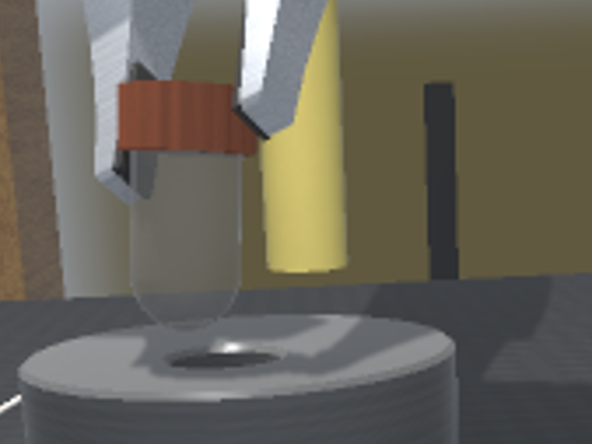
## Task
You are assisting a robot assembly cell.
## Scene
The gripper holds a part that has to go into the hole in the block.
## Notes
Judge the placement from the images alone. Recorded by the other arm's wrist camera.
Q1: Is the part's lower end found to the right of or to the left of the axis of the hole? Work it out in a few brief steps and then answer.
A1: Lower end at (185, 329), hole at (224, 356)
Gap along the axis ≈ 8.8 mm
Pushed straight in, it lands at (188, 368)
Its miss has a component of 37.1 px to the left
Scale that way ≈ 4.48 px/mm
Offset = 37.1 / 4.48 = 8.3 mm
Answer: left
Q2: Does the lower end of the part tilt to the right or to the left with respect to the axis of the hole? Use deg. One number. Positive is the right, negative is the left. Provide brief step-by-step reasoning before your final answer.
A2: Lower end at (185, 329)
50 mm back along its center line: (188, 92)
If it were straight, that would be at (167, 92)
The difference has a component of 21.0 px to the right
At about 4.81 px/mm, that's 21.0 / 4.81 = 4.4 mm
Its upper end leans asin(4.4 / 50) = 5° that way, so its lower end points to the left
Answer: -5
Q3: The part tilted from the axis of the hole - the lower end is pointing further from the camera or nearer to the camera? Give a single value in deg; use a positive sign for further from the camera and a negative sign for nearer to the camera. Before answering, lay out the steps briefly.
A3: If it were straight, the part would be seen about 81° from end-on
It's seen about 85° from end-on
Its upper end leans 85 - 81 = 4° further from the camera, so its lower end points nearer to the camera
Answer: -4
